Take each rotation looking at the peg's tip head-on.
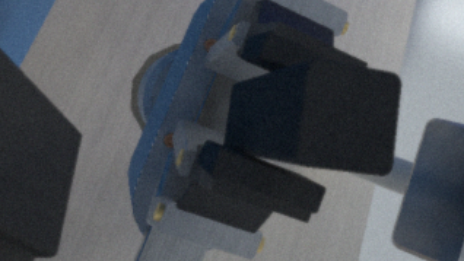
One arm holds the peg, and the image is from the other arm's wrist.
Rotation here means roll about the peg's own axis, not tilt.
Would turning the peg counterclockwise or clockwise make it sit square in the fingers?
Clockwise

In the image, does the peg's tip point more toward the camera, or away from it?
Toward
